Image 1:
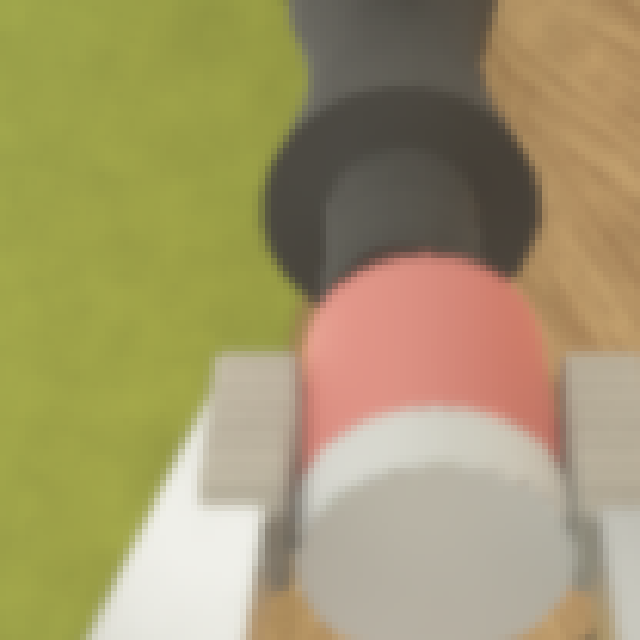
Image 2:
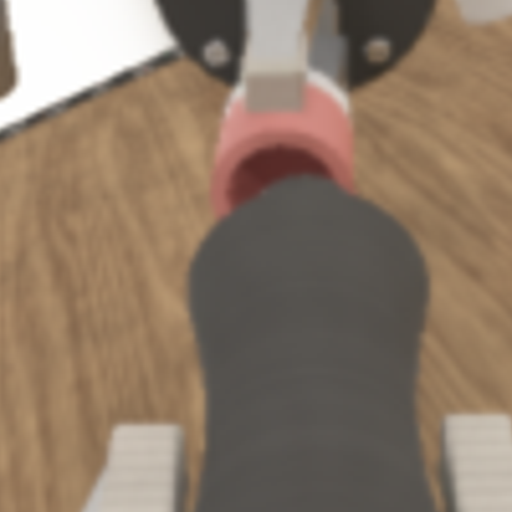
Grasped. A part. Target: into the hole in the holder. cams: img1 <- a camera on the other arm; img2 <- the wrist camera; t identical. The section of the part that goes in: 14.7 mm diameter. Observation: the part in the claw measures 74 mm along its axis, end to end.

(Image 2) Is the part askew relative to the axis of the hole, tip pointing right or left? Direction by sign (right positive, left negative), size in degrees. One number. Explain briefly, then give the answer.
Tip at [305, 224]
50 mm back along its center line: [313, 483]
If it were straight, that would be at [294, 484]
The difference has a component of 18.7 px right
At about 10.83 px/mm, that's 18.7 / 10.83 = 1.7 mm
Its rear end leans asin(1.7 / 50) = 2° that way, so its tip points left
Answer: -2
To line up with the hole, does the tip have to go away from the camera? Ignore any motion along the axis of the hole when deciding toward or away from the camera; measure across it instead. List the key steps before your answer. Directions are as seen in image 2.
Image 2: tip at [305, 224], hole at [282, 194]
Image 1: tip at [405, 310], hole at [424, 355]
Let g be the gap along the axis, d the offset away from image 2's camera, and s the offset to the right in image 2
s ≈ 3.3 mm
In image 2 it looks 3.6 mm out along the axis: 0.45 g + 0.89 d - 0.02 s = 3.6
In image 1 it looks 4.2 mm out along the axis: 0.61 g + 0.04 d - 0.79 s = 4.2
Solving: g = 11.3 mm, d = -1.6 mm
Answer: yes
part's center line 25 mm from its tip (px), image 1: [400, 176]
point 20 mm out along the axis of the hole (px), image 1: [417, 224]
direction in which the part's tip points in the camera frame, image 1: [0.04, 0.63, -0.77]
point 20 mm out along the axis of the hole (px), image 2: [276, 269]
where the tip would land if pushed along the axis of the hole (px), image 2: [307, 185]
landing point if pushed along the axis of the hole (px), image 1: [408, 388]
